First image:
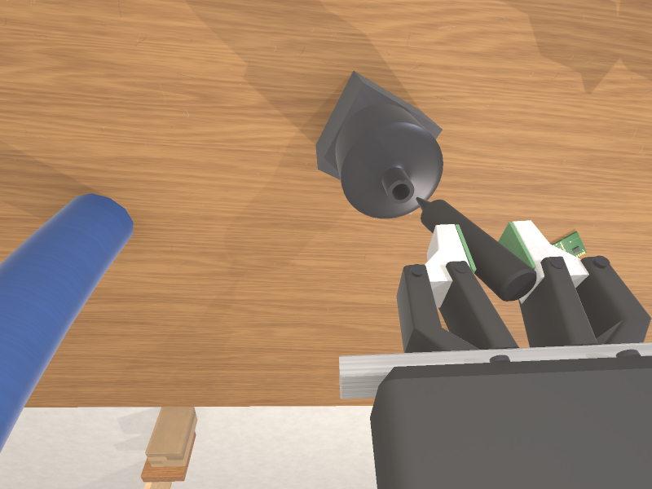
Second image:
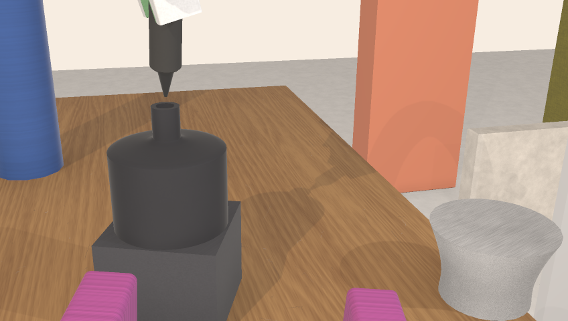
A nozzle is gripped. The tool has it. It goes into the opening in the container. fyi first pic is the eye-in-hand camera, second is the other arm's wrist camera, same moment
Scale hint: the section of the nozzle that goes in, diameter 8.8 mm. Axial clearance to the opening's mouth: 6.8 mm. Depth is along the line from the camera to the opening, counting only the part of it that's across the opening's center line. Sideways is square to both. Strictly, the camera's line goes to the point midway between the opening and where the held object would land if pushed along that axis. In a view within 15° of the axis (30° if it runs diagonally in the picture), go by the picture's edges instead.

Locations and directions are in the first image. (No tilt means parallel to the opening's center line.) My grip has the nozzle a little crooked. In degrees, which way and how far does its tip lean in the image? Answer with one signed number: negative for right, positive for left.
12°
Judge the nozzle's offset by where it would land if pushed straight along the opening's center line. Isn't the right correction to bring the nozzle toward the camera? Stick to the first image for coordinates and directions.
Yes
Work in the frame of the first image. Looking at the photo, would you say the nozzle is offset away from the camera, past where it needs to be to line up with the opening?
Yes
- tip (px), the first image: [417, 198]
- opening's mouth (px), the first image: [401, 192]
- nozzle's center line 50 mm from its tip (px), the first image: [480, 253]
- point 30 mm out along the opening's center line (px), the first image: [416, 221]
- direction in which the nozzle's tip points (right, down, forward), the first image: [-0.29, -0.55, 0.79]
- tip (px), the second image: [165, 96]
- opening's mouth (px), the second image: [165, 105]
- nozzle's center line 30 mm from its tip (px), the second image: [165, 38]
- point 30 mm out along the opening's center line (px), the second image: [161, 45]
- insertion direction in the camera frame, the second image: [-0.01, 0.93, 0.36]
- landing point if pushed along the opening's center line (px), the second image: [166, 109]
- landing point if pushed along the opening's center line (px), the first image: [413, 192]
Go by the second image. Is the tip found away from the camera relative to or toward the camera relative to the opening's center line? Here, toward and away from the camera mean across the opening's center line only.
toward
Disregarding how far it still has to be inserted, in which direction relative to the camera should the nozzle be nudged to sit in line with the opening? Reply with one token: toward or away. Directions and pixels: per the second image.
away
